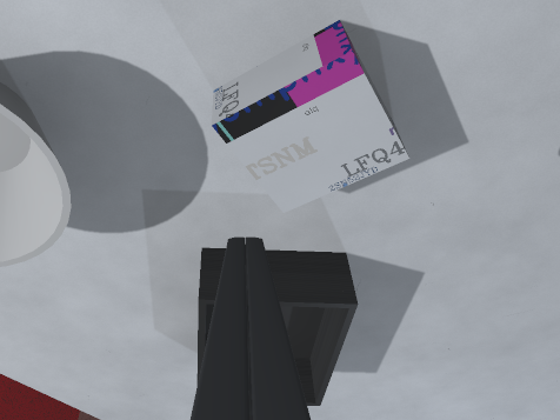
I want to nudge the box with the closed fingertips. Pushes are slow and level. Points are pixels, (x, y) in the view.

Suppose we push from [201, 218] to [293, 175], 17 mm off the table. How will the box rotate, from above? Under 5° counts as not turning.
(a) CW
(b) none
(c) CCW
c

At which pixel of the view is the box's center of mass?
[309, 123]
